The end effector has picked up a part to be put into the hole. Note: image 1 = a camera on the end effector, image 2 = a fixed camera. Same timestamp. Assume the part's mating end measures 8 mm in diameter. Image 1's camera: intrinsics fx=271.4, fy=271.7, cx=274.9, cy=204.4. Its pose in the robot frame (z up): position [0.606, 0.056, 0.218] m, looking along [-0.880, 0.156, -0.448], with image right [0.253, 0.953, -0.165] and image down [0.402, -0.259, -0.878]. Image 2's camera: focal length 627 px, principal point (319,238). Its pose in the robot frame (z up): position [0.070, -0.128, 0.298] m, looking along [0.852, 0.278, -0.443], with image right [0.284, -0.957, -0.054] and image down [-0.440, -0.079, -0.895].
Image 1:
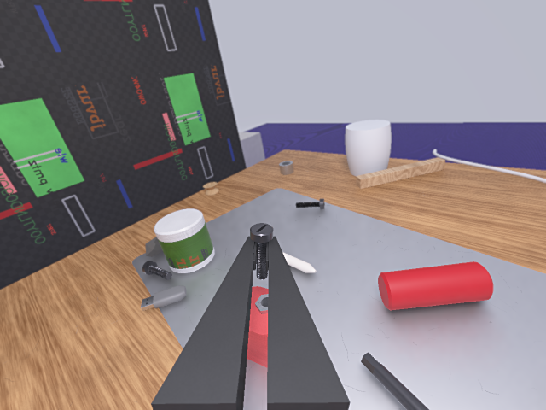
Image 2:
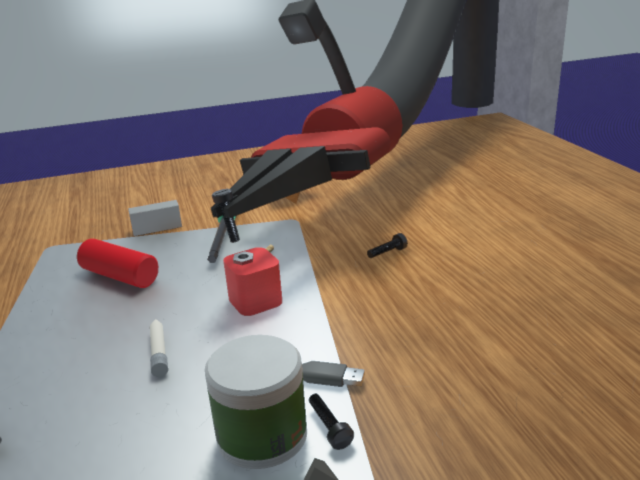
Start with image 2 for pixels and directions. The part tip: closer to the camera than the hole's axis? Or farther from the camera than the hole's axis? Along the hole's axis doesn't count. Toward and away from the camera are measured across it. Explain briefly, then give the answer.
Image 2: bottom at (235,240), hole at (243,256)
Image 1: bottom at (262,276), hole at (266,301)
Let g be the gap along the axis, d the offset away from image 2's camera, and s the offset to the right in image 2
s ≈ -4.6 mm
In image 2 it looks 12.5 mm out along the axis: 0.89 g + 0.46 d = 12.5
In image 1 it looks 17.3 mm out along the axis: 0.7 g - 0.62 d - 0.34 s = 17.3
Solving: g = 17.2 mm, d = -6.0 mm
Answer: Closer
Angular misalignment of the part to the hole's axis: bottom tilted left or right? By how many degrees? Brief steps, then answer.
Bottom at (235,240)
30 mm back along its center line: (224,203)
If it were straight, that would be at (230,204)
The difference has a component of 5.8 px left
At about 1.37 px/mm, that's 5.8 / 1.37 = 4.2 mm
Its tail end leans asin(4.2 / 30) = 8° that way, so its bottom points right
Answer: Right, 8 degrees
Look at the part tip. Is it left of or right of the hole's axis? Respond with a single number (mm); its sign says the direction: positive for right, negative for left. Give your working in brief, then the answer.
Bottom at (235,240), hole at (243,256)
Gap along the axis ≈ 17.1 mm
Pushed straight in, it lands at (237,260)
Its miss has a component of 6.0 px left
Scale that way ≈ 1.31 px/mm
Offset = 6.0 / 1.31 = 4.6 mm
Answer: -4.6
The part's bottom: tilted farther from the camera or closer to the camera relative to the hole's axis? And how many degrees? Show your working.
If it were straight, the part would be seen about 64° from end-on
It's seen about 71° from end-on
Its tail end leans 71 - 64 = 7° farther from the camera, so its bottom points closer to the camera
Answer: Closer, 7 degrees
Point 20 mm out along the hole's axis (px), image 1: (261,280)
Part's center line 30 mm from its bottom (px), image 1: (261,240)
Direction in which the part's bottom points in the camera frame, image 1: [-0.02, 0.89, 0.45]
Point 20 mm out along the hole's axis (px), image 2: (240,233)
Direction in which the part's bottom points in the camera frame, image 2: [0.21, 0.91, 0.35]
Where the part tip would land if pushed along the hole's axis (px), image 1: (266,294)
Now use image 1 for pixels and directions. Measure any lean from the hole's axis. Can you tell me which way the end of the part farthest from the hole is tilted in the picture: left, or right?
Right
